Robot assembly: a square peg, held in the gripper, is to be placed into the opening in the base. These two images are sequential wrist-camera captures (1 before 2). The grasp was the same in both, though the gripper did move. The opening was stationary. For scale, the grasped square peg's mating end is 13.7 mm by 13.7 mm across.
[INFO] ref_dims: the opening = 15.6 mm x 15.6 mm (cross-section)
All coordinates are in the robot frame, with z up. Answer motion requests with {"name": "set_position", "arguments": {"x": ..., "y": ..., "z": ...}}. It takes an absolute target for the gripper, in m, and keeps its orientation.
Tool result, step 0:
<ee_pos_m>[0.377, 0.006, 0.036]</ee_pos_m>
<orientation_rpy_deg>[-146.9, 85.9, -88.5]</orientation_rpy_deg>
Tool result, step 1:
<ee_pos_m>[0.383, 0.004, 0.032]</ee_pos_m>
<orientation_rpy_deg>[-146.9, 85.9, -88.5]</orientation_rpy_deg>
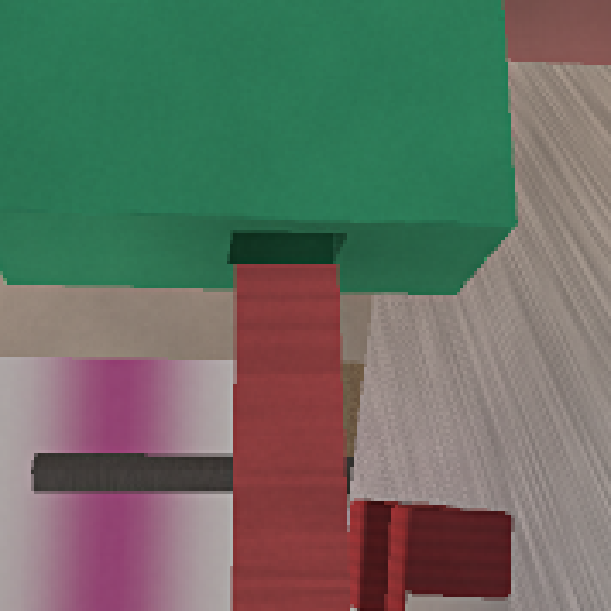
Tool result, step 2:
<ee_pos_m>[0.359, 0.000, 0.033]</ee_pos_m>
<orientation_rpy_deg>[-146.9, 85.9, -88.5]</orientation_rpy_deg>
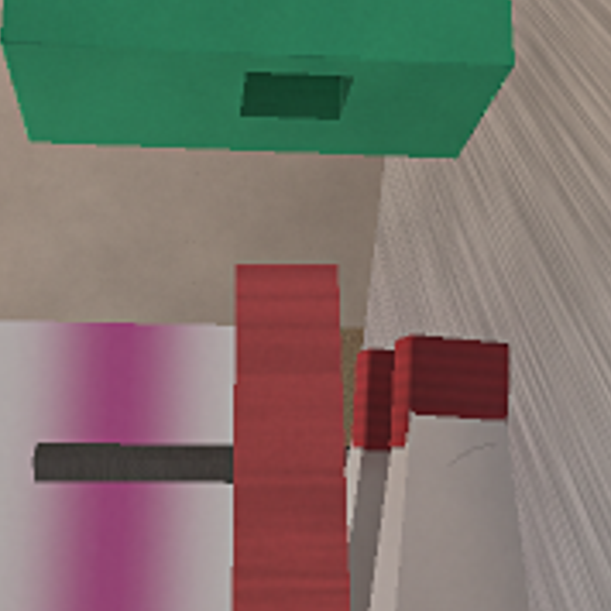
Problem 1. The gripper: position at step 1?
[0.383, 0.004, 0.032]
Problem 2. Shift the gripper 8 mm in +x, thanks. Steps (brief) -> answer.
Now at [0.359, 0.000, 0.033]
Move by [0.008, 0.000, 0.000]
x: 0.359 + 0.008 = 0.367
y: 0.000 + 0.000 = 0.000
z: 0.033 + 0.000 = 0.033
=> {"name": "set_position", "arguments": {"x": 0.367, "y": 0.000, "z": 0.033}}
